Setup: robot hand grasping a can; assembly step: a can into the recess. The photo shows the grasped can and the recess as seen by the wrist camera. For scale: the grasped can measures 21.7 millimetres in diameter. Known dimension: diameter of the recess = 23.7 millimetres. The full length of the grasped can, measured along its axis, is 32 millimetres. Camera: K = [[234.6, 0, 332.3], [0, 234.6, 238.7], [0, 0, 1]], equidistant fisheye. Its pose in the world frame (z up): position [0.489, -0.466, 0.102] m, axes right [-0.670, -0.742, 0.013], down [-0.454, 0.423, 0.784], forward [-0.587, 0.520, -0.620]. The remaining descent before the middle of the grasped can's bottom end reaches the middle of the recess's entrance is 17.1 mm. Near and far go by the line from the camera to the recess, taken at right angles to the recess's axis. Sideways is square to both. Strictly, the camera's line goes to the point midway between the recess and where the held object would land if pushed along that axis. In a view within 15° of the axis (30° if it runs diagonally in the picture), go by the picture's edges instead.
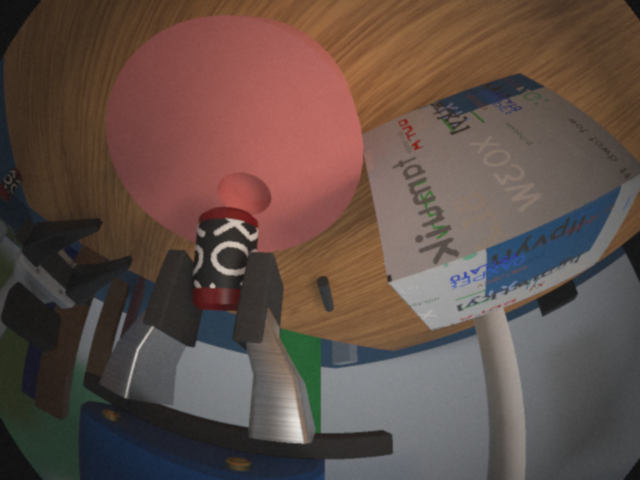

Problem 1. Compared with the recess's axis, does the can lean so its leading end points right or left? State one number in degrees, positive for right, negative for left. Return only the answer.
-13

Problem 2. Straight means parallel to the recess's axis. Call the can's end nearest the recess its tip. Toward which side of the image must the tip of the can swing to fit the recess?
Right

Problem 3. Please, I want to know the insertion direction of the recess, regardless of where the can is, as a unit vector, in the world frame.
[0.00, 0.00, -1.00]

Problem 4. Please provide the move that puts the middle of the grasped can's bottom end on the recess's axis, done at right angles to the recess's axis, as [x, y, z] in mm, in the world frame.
[-3.5, 3.3, 0.0]

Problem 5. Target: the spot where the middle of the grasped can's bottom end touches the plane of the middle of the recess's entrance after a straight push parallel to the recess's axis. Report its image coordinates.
(241, 186)

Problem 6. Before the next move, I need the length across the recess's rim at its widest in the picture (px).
55

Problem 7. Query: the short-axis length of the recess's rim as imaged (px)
41

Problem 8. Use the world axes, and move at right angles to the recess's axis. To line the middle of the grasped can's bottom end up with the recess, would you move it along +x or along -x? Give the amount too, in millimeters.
4 mm -x

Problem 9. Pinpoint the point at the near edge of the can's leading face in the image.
(234, 207)

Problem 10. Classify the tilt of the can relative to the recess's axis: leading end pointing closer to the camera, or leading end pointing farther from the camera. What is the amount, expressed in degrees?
18 degrees closer

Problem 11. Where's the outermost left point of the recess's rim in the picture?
(218, 185)

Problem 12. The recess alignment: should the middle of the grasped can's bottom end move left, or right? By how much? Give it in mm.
2 mm right

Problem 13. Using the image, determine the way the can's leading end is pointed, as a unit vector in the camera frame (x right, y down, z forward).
[-0.05, -0.96, 0.28]

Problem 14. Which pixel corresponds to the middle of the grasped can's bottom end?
(229, 216)

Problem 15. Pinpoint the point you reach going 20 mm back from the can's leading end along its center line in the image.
(225, 273)

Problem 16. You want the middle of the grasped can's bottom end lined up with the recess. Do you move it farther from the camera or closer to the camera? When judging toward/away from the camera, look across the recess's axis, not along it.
Farther

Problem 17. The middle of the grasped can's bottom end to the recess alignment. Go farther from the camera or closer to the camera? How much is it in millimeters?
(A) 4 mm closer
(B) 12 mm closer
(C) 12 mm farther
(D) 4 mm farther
D

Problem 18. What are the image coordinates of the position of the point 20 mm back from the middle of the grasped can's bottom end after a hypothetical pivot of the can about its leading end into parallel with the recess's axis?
(213, 264)
